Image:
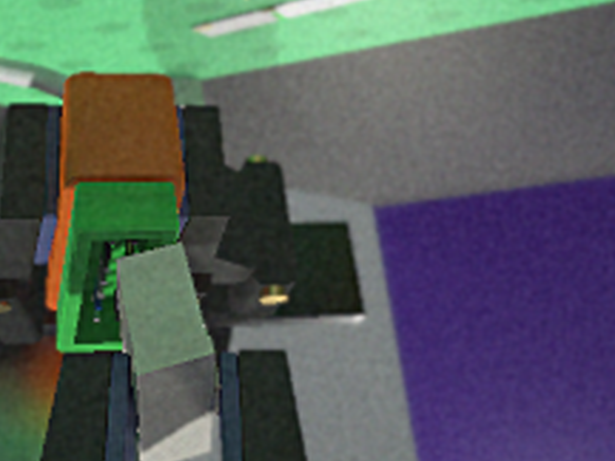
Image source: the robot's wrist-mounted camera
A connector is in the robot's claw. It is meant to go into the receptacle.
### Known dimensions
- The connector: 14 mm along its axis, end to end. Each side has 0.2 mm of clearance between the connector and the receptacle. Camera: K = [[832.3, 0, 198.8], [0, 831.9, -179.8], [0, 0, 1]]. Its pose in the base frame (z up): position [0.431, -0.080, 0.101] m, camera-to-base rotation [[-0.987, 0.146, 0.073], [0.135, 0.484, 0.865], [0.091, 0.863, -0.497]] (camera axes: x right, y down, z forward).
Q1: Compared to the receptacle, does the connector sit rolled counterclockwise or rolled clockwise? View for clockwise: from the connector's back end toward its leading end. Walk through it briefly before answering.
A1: Across its leading end, its midline runs from (119, 307) to (181, 291)
Matched to the receptacle, that would run from (119, 304) to (180, 293)
So it's rolled about 10° counterclockwise
So: counterclockwise

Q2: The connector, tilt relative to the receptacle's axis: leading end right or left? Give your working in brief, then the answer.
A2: Leading end at (150, 299)
10 mm back along its center line: (168, 379)
If it were straight, that would be at (157, 380)
The difference has a component of 11.3 px right
At about 8.13 px/mm, that's 11.3 / 8.13 = 1.4 mm
Its back end leans asin(1.4 / 10) = 8° that way, so its leading end points left
So: left

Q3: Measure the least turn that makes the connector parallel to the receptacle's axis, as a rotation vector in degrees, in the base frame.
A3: [2, 7, 4]

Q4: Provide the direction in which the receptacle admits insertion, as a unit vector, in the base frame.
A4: [0.11, 0.46, -0.88]

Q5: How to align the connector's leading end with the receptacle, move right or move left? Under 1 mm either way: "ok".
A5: left

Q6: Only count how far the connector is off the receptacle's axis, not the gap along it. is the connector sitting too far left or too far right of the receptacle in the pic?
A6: too far right

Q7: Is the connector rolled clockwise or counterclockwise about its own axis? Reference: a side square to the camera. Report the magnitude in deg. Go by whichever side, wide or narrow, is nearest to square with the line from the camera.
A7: clockwise, 5°

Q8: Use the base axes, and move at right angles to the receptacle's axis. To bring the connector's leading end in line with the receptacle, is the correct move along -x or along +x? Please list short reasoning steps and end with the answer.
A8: Move right ≈ -4.6 mm, along [-0.98, 0.20, -0.02]
Move farther from the camera ≈ -0.6 mm, along [0.17, 0.86, 0.48]
x: -4.6 × -0.98 + -0.6 × 0.17 = 4.4 mm
So: +x

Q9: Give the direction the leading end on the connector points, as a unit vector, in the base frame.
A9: [0.25, 0.41, -0.88]

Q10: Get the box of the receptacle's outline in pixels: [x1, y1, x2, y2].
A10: [73, 238, 161, 344]

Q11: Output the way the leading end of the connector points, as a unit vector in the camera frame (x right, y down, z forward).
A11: [-0.27, -0.52, 0.81]

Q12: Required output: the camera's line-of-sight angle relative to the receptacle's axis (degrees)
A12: 61°

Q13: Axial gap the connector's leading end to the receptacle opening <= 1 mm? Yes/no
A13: yes

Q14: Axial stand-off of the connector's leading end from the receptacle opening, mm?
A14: 0.9 mm

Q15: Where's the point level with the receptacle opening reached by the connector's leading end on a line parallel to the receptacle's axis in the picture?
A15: (150, 292)

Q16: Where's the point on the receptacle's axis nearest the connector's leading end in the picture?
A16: (115, 301)
